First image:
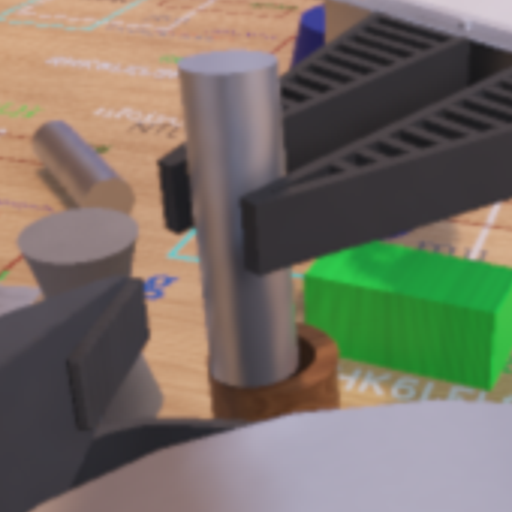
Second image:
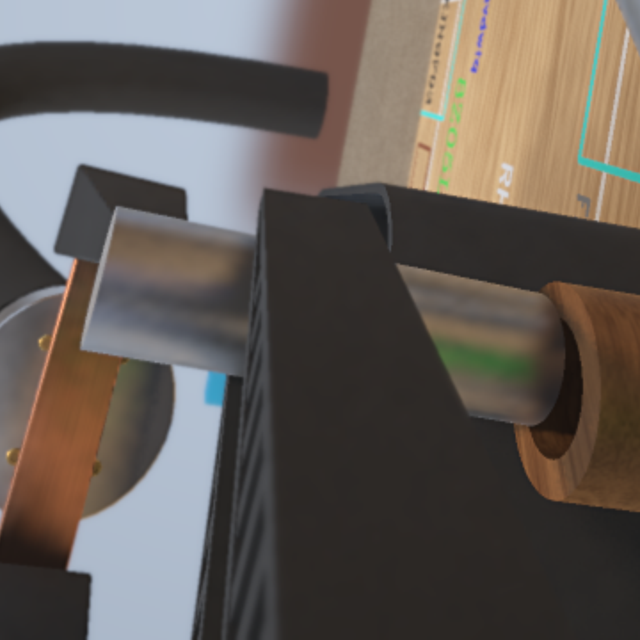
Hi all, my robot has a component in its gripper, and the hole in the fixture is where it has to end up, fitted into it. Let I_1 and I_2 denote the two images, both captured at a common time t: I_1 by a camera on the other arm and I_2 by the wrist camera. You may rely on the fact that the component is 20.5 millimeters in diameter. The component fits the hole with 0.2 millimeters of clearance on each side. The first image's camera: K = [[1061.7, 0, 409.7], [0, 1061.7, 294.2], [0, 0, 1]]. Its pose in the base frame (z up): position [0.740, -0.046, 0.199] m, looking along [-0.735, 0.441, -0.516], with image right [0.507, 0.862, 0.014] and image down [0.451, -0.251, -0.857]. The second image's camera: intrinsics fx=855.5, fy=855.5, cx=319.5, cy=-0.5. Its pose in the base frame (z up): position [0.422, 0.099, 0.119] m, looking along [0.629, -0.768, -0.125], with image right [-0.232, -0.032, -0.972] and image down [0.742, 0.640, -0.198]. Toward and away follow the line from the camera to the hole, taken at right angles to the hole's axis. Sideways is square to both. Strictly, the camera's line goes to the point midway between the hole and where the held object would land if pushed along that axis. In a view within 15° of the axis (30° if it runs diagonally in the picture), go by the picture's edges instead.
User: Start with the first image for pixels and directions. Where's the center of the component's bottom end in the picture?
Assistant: (254, 364)
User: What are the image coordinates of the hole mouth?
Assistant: (272, 355)
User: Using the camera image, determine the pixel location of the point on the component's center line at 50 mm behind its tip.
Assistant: (236, 160)
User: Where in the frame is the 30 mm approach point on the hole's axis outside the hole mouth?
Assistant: (265, 245)
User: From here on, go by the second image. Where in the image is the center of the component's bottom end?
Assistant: (531, 357)
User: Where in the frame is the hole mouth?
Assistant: (551, 385)
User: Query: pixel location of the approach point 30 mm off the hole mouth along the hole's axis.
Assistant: (367, 357)
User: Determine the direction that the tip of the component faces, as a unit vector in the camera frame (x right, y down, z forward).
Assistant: [0.95, 0.25, 0.20]
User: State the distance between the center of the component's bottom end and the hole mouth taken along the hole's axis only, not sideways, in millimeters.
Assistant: 1.2 mm
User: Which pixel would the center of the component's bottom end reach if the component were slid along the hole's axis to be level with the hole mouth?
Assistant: (538, 358)
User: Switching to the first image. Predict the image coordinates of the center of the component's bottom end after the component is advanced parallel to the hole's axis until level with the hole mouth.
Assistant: (254, 368)
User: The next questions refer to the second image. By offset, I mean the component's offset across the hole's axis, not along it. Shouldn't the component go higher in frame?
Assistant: No
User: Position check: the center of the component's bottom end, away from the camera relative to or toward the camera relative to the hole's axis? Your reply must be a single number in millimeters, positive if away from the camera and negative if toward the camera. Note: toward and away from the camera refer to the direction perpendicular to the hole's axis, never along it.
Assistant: 5.5
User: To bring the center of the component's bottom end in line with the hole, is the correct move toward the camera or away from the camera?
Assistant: Toward
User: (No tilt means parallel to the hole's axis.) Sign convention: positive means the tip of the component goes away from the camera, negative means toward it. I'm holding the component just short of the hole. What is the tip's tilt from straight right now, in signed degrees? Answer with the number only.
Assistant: 6
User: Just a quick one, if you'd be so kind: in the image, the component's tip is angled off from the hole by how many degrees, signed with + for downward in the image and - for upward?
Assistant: +2°
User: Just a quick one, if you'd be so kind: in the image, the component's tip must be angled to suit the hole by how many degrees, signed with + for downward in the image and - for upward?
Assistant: -2°
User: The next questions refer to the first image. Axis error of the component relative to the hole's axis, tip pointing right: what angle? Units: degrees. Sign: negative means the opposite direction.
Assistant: 1
